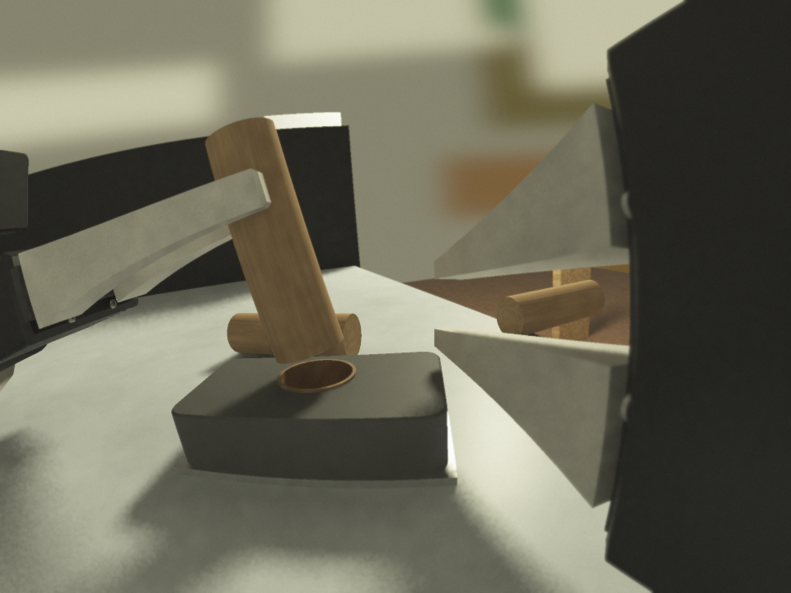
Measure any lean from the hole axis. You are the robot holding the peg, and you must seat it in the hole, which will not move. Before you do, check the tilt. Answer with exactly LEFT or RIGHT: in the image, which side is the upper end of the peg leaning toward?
LEFT
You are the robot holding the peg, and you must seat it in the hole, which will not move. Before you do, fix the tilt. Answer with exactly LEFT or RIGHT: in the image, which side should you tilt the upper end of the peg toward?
RIGHT
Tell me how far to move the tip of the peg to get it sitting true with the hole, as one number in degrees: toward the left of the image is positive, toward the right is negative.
12°
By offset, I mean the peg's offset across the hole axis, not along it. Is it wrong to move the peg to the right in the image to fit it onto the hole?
No
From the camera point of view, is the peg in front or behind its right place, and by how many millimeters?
Behind, 1.7 mm
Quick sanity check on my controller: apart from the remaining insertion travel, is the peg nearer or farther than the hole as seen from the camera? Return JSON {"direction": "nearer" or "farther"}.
{"direction": "farther"}
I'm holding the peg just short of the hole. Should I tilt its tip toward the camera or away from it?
Away from the camera.
